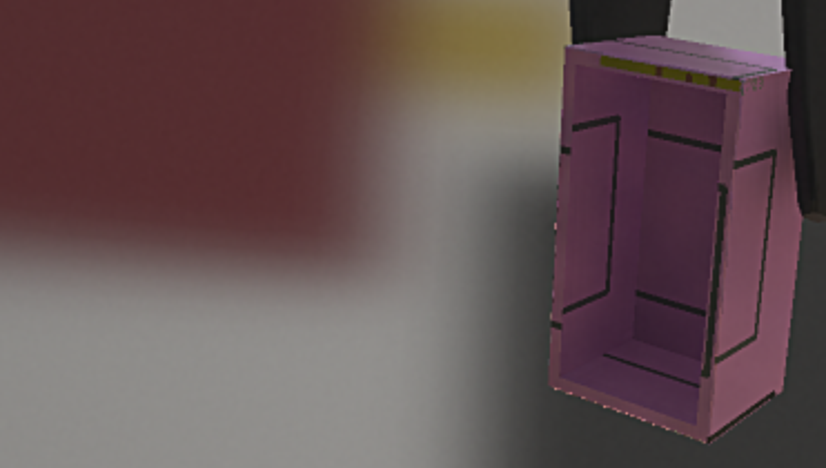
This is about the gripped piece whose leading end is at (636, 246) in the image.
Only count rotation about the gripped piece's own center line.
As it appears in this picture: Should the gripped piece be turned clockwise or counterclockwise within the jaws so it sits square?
Counterclockwise
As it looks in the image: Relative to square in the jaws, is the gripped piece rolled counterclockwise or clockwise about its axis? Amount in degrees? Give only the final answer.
Clockwise, 24.7°
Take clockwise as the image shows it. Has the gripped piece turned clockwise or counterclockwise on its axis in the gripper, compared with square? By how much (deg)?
Clockwise, 24.7°
